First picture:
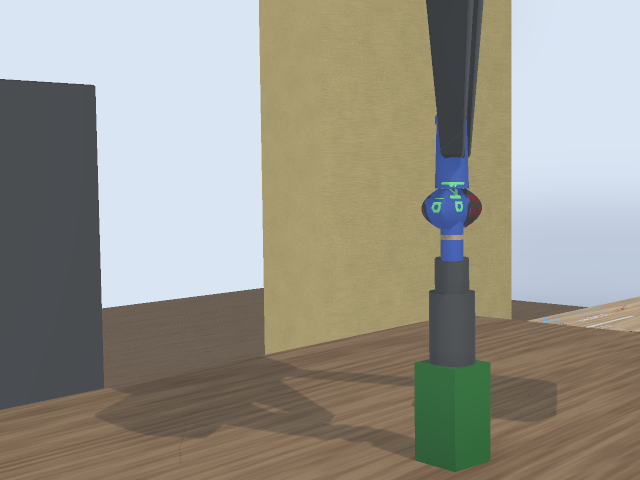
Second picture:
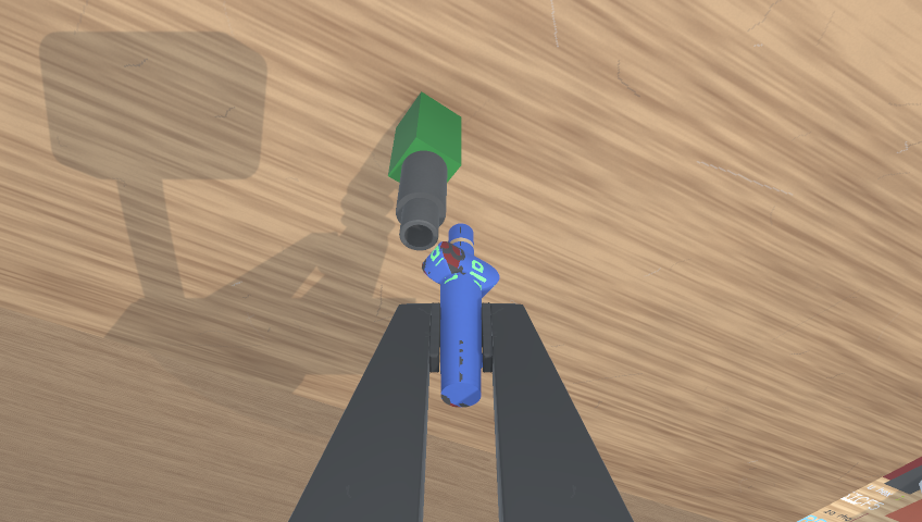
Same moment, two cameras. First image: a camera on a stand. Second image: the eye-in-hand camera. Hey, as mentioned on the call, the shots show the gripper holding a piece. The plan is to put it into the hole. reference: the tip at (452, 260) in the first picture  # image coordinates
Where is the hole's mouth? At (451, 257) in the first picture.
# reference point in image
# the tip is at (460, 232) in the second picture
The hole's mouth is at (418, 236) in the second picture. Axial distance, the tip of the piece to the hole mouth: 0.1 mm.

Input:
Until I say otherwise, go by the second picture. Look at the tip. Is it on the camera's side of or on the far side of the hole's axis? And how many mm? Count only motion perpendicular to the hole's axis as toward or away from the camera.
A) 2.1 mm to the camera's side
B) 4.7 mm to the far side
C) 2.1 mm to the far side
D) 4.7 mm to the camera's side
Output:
A
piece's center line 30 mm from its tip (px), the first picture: (451, 169)
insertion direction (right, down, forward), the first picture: [0.01, 1.00, 0.07]
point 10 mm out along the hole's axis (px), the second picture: (416, 258)
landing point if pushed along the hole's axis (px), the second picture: (460, 232)
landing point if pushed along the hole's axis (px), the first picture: (452, 260)
